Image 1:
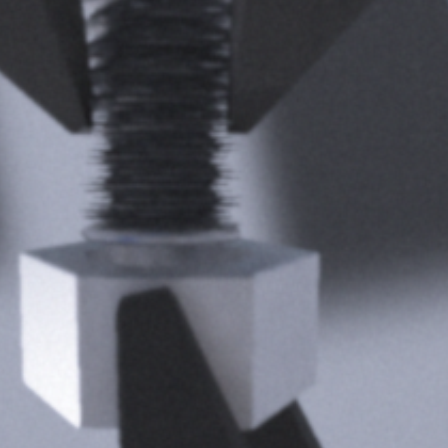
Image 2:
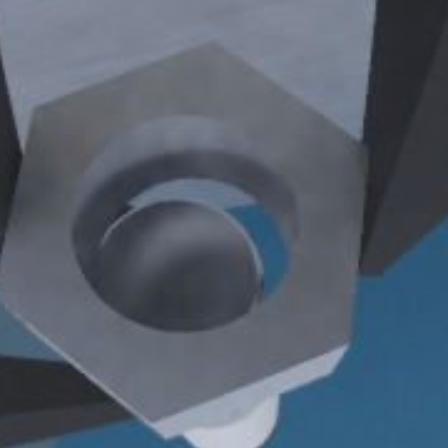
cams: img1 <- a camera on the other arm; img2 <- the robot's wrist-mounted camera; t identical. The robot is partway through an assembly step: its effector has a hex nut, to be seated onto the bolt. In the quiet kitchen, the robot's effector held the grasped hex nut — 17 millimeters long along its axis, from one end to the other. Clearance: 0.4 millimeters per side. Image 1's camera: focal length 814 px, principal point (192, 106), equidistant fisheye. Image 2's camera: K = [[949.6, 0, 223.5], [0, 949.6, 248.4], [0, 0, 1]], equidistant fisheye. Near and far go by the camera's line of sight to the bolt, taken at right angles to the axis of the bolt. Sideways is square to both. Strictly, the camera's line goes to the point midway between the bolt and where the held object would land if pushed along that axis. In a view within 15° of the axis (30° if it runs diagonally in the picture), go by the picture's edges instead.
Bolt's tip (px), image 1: (161, 239)
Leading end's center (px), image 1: (168, 253)
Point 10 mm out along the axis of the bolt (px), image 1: (161, 321)
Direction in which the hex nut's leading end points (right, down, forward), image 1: [0.00, -1.00, 0.03]
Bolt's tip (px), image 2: (174, 278)
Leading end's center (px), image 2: (192, 268)
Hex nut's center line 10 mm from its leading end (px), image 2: (187, 242)
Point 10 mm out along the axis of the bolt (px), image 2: (163, 253)
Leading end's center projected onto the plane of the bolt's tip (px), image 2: (193, 273)
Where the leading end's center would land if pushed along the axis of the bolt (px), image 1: (168, 238)
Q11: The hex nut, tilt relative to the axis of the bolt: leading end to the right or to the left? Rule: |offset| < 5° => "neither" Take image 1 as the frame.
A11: neither
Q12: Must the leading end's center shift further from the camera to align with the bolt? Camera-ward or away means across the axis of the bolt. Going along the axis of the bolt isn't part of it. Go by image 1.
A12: No
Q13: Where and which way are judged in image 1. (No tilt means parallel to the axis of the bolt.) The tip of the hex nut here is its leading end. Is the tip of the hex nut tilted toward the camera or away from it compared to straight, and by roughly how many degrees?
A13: Toward the camera, 2.3°
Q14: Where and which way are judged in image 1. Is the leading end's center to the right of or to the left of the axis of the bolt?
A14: Right
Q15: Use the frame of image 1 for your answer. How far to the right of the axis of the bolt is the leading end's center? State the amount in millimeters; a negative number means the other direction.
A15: 0.9
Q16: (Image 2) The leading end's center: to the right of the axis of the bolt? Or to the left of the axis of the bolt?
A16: Right
